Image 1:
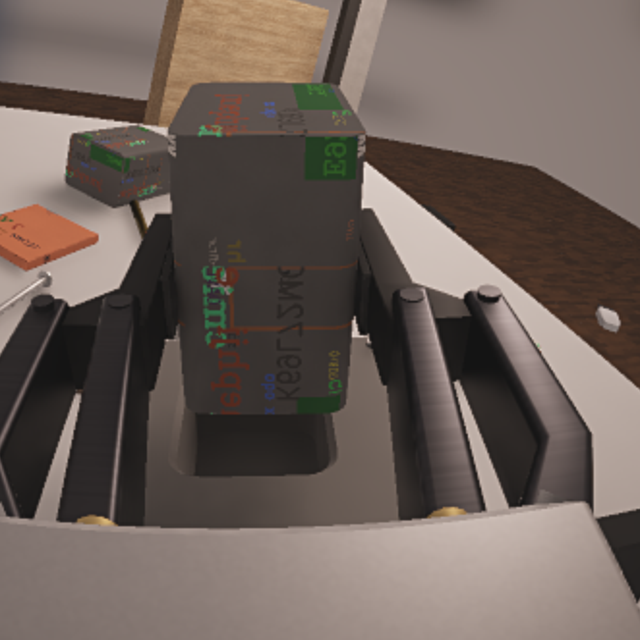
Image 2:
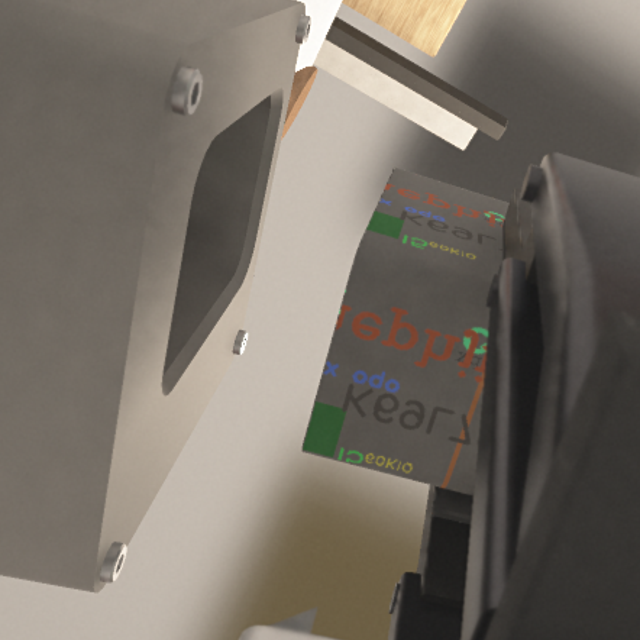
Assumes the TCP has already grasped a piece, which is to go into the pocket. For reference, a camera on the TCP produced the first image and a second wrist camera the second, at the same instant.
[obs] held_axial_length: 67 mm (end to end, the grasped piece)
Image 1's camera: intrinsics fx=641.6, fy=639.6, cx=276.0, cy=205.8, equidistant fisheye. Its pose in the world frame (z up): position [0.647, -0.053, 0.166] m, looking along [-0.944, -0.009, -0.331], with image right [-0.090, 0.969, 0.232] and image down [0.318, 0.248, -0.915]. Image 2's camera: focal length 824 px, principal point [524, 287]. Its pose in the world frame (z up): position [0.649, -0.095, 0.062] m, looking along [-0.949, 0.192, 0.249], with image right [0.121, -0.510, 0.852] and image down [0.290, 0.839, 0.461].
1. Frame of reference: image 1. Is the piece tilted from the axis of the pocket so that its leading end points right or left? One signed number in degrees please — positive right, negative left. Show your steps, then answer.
Leading end at [264, 349]
50 mm back along its center line: [265, 173]
If it were straight, that would be at [260, 171]
The difference has a component of 4.7 px right
At about 4.23 px/mm, that's 4.7 / 4.23 = 1.1 mm
Its back end leans asin(1.1 / 50) = 1° that way, so its leading end points left
=> -1
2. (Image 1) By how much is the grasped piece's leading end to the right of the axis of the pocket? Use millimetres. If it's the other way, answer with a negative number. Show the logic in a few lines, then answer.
Leading end at [264, 349], pocket at [253, 405]
Gap along the axis ≈ 25.2 mm
Pushed straight in, it lands at [266, 421]
Its miss has a component of 12.9 px right
Scale that way ≈ 3.4 px/mm
Offset = 12.9 / 3.4 = 3.8 mm
=> +3.8
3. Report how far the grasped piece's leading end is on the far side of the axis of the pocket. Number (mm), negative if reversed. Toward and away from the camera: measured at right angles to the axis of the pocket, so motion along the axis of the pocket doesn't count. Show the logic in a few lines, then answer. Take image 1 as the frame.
Image 1: leading end at [264, 349], pocket at [253, 405]
Image 2: leading end at [352, 294], pocket at [230, 226]
Let g be the gap along the axis, d the offset away from image 1's camera, and s the offset to the right in image 1
s ≈ 3.8 mm
In image 1 it looks 15.0 mm out along the axis: 0.79 g + 0.62 d - 0.01 s = 15.0
In image 2 it looks 23.8 mm out along the axis: 0.98 g + 0.17 d + 0.07 s = 23.8
Solving: g = 25.4 mm, d = -8.1 mm
=> -8.1
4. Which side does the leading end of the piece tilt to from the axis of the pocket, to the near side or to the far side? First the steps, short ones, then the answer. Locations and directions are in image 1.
If it were straight, the piece would be seen about 57° from end-on
It's seen about 55° from end-on
Its back end leans 57 - 55 = 2° to the near side, so its leading end points to the far side
=> far side
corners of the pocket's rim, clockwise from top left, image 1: [191, 354], [316, 352], [332, 468], [172, 471]
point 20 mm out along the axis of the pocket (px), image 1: [250, 350]
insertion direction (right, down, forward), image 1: [0.01, 0.94, 0.35]
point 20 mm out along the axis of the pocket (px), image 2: [335, 253]
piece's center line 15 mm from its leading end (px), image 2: [430, 317]
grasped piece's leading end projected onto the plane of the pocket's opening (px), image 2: [215, 259]
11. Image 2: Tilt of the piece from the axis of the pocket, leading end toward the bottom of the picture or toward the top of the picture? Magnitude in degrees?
up, 2 deg
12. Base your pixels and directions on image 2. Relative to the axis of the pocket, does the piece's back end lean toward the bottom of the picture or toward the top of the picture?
down
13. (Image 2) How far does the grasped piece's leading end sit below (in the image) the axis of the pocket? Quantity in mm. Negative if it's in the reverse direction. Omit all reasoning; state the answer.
+6.7
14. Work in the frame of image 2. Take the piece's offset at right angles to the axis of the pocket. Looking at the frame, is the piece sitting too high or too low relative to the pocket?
Too low
